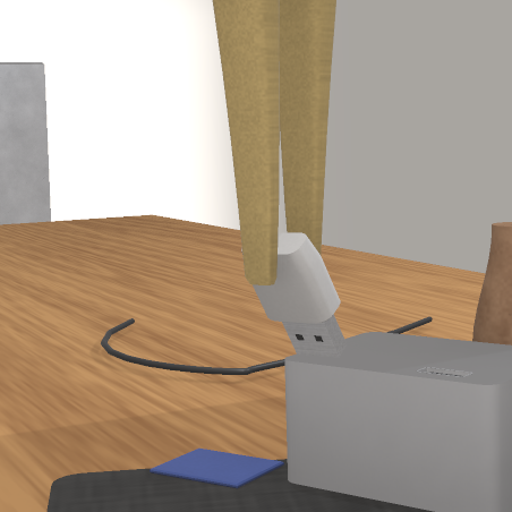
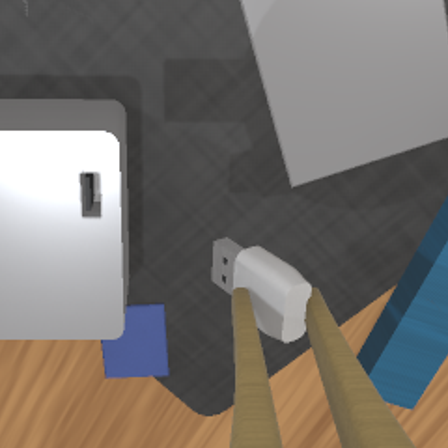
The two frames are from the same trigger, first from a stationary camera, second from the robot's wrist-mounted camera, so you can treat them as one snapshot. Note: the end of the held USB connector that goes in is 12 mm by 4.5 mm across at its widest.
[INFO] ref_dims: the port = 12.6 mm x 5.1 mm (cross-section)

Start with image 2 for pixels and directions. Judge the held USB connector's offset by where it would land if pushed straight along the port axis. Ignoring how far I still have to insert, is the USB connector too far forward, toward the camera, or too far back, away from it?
It's too far back.

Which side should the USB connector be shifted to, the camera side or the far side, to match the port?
The camera side, 12.2 mm.

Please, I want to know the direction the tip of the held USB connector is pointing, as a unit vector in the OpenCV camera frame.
[-0.53, -0.44, 0.73]

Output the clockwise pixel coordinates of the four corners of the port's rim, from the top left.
[80, 172], [99, 173], [101, 217], [82, 217]

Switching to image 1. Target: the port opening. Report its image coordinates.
[444, 372]

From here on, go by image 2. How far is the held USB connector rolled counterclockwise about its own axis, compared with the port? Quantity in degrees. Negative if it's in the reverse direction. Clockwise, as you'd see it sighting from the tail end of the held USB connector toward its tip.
0

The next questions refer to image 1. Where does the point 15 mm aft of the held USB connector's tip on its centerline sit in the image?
[299, 300]

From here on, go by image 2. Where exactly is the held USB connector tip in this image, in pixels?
[219, 259]

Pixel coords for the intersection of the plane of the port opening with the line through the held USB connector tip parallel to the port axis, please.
[216, 242]

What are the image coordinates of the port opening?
[90, 195]

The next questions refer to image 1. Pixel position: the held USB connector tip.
[322, 350]

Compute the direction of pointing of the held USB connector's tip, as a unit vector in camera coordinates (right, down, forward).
[0.35, 0.81, 0.47]

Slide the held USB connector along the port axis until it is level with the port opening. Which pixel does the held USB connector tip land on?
[323, 394]

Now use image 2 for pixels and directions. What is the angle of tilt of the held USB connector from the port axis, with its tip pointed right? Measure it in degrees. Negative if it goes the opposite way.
-32

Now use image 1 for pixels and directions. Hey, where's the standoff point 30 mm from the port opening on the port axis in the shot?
[442, 252]

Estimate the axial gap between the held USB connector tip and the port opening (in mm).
10.4

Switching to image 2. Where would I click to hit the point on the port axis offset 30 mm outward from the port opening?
[78, 242]

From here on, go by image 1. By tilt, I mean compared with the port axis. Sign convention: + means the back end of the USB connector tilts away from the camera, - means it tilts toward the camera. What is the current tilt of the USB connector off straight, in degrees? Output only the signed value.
-27
